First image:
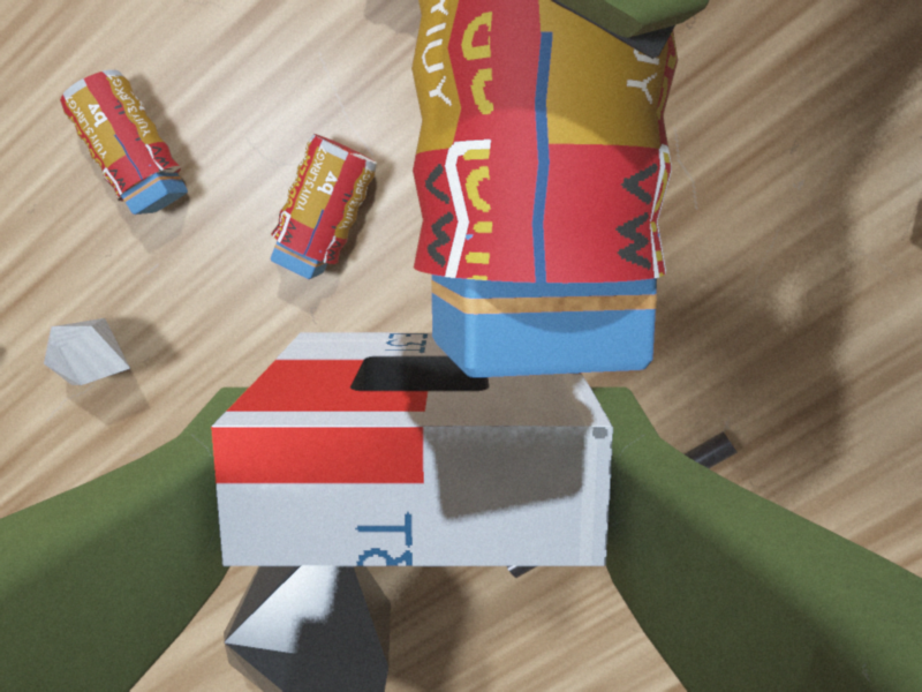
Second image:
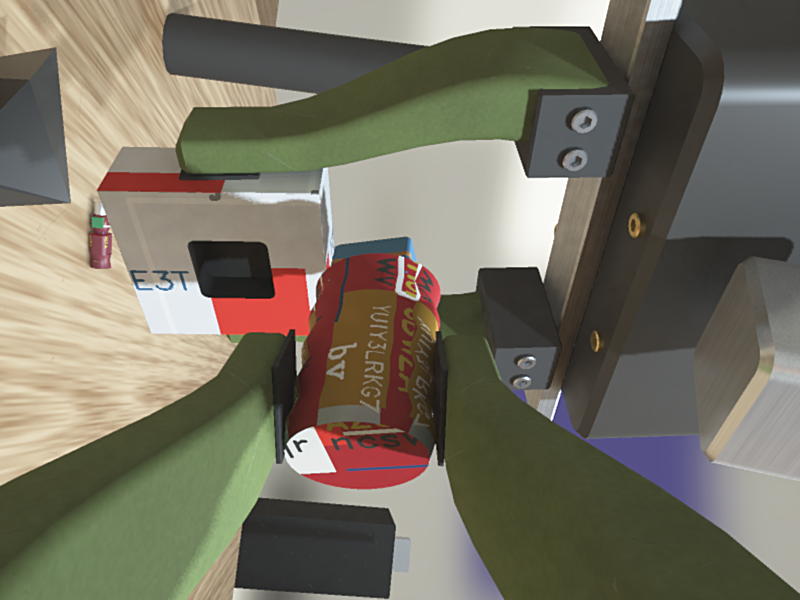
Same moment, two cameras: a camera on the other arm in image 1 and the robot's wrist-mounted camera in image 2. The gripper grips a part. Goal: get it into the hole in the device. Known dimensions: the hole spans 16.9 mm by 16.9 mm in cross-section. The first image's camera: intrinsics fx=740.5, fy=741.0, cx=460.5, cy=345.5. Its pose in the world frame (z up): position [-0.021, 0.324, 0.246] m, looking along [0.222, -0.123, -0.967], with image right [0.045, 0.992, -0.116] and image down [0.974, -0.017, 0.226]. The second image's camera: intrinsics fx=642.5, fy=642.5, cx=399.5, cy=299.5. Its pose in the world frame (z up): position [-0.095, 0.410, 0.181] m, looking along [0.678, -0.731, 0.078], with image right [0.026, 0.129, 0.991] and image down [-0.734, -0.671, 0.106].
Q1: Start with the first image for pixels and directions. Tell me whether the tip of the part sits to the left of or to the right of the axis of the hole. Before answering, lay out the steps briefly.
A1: Tip at [533, 355], hole at [422, 372]
Gap along the axis ≈ 10.7 mm
Pushed straight in, it lands at [530, 474]
Its miss has a component of 104.0 px to the right
Scale that way ≈ 9.25 px/mm
Offset = 104.0 / 9.25 = 11.2 mm
Final answer: Right
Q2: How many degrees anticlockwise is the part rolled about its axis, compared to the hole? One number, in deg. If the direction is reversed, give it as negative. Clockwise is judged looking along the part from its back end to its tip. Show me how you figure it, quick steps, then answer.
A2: Across its tip, its midline runs from [450, 358] to [612, 352]
Matched to the hole, that would run from [449, 354] to [617, 355]
So it's rolled about 12° anticlockwise
Final answer: 12
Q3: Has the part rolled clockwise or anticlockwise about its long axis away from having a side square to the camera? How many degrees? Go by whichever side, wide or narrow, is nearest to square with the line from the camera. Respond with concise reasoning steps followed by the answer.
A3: Across its tip, its midline runs from [450, 358] to [612, 352]
Square to the camera, that would run from [449, 353] to [618, 357]
So it's rolled about 18° anticlockwise
Final answer: Anticlockwise, 18°
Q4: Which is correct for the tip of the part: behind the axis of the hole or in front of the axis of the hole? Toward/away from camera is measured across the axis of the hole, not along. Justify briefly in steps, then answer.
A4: The first image: tip at [533, 355], hole at [422, 372]
The second image: tip at [380, 268], hole at [233, 271]
Let g be the gap along the axis, d the offset away from the first image's camera, and s the offset to the right in the first image
s ≈ 11.3 mm
In the first image it looks 1.3 mm out along the axis: 0.96 g + 0.27 d - 0.02 s = 1.3
In the second image it looks 26.5 mm across the axis (right is positive): -0.94 d - 0.35 s = 26.5
Solving: g = 10.7 mm, d = -32.4 mm
Final answer: In front
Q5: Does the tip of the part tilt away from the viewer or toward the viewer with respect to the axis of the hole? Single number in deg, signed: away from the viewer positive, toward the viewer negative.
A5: -3
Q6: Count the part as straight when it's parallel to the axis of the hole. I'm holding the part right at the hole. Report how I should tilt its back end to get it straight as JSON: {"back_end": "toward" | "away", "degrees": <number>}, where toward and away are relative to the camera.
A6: {"back_end": "toward", "degrees": 3}
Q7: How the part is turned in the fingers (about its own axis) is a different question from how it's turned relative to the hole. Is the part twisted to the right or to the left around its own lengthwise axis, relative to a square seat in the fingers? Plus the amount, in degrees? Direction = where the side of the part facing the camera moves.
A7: Right, 12°
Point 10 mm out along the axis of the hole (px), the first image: [421, 295]
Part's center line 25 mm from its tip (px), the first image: [540, 37]
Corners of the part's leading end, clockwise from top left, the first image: [435, 343], [581, 337], [649, 369], [470, 377]
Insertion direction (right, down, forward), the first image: [0.00, 0.97, 0.24]
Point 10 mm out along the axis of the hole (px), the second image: [223, 303]
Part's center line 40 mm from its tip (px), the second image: [358, 446]
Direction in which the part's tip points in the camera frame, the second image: [0.06, -0.70, 0.71]
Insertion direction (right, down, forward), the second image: [0.01, -0.70, 0.71]
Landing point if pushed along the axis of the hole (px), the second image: [382, 233]
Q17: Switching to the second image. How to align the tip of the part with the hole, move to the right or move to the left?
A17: Left
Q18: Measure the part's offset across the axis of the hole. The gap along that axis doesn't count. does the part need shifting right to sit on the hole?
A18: no
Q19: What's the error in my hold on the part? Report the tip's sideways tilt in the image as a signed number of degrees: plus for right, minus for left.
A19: 3°
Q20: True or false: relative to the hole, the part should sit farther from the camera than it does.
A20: True
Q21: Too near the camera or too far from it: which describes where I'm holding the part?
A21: Too near the camera.
